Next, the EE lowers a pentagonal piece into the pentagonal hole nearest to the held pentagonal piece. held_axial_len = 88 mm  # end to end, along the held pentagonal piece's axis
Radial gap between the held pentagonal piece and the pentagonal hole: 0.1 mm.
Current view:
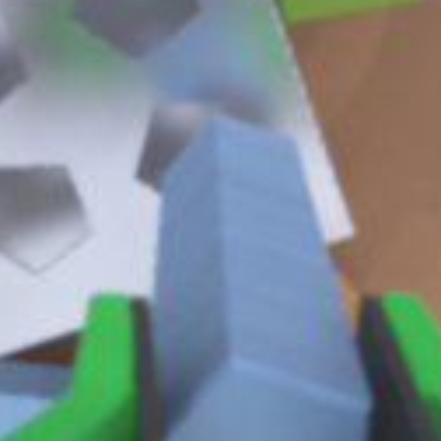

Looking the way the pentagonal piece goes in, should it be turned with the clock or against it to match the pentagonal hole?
Against it
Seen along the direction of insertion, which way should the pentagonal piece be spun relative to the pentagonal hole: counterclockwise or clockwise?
It should be spun counterclockwise.
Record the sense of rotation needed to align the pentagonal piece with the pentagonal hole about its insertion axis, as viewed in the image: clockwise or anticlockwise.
anticlockwise
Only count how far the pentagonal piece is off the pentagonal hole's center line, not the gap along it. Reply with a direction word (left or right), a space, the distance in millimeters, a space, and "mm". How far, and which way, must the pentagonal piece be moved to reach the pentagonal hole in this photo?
left 5.8 mm
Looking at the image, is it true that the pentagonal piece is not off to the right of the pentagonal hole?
No
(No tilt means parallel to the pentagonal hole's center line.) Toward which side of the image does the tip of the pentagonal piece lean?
Right
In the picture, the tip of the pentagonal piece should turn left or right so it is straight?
left
